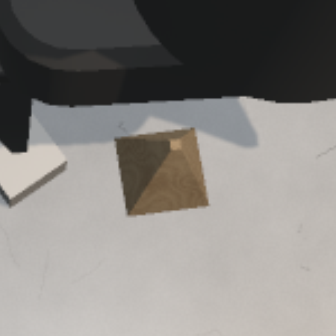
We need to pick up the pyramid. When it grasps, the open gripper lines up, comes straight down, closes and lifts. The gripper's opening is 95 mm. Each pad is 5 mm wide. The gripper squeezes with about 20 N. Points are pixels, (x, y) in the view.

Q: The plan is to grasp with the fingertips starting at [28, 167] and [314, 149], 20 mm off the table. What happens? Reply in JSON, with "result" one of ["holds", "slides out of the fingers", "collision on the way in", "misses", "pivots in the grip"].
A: {"result": "holds"}
